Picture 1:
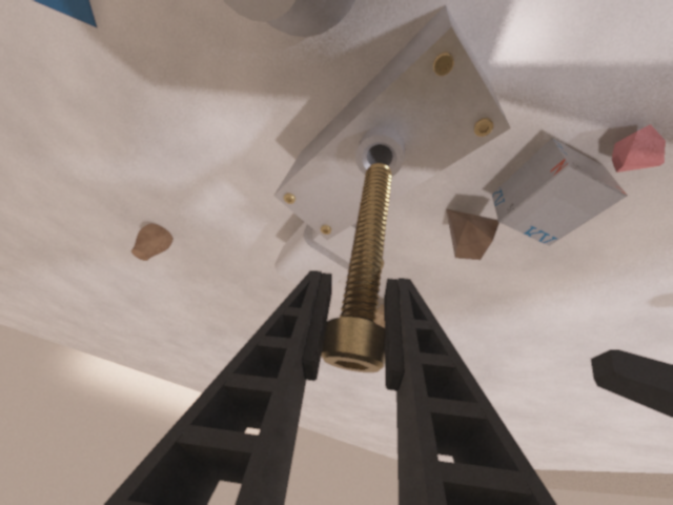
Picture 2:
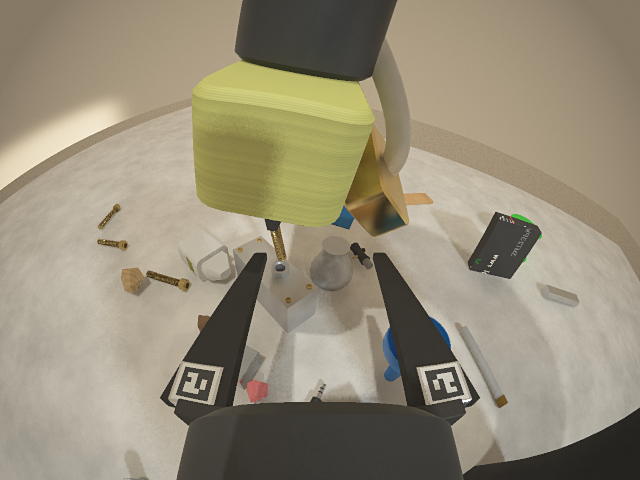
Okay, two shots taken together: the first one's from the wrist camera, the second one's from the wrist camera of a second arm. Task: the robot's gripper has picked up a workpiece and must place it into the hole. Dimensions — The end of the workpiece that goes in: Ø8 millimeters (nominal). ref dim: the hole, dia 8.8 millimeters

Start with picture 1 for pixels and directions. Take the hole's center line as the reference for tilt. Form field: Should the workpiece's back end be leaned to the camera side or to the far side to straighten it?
The back end should be leaned 8.5° to the camera side.
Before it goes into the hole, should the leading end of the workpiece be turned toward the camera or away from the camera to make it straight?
away
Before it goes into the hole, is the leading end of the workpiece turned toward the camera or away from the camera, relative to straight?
toward
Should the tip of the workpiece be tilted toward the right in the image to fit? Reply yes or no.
yes
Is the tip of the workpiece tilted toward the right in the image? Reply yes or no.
no
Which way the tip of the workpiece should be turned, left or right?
It should be turned to the right.
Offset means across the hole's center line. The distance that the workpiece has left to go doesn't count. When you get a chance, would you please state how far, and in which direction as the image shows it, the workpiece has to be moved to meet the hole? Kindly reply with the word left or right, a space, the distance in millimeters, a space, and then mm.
left 0.8 mm
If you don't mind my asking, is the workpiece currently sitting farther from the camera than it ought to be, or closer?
closer
